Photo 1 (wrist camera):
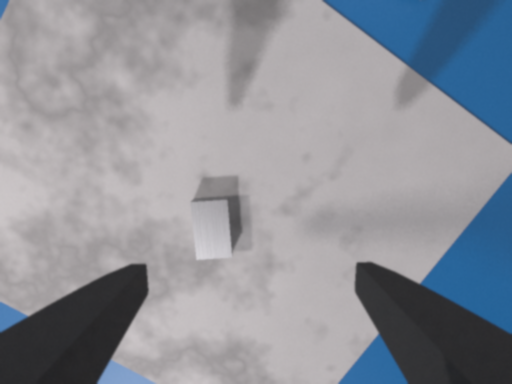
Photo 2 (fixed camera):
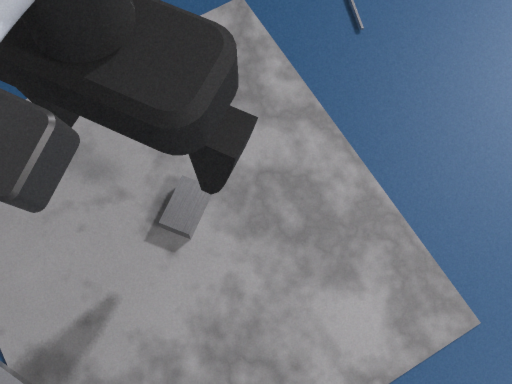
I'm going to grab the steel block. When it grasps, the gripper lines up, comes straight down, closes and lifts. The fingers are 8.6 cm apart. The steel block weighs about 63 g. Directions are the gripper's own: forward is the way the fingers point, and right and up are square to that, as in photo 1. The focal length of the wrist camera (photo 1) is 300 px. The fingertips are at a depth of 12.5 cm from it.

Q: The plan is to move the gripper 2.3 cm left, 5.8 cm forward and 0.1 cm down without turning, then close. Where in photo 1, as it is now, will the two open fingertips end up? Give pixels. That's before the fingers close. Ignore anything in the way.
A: (143, 234) and (285, 233)

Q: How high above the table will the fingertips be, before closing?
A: 0.6 cm

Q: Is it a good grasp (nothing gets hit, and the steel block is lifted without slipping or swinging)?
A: Yes
